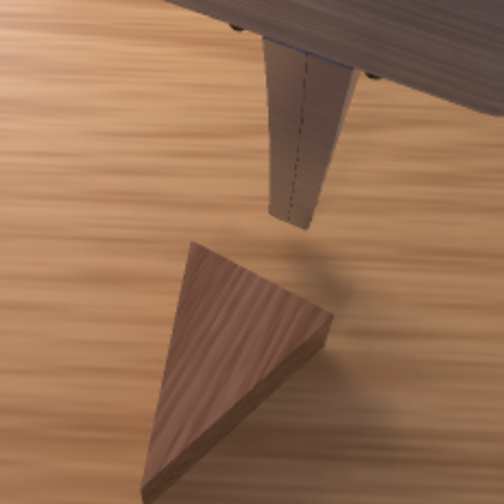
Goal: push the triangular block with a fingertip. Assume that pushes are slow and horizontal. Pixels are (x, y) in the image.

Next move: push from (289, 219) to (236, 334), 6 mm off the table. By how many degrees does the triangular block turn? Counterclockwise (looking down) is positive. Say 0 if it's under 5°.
0

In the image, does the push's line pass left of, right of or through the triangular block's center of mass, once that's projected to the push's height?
Through it

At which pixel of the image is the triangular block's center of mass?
(223, 354)

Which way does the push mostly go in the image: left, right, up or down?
down
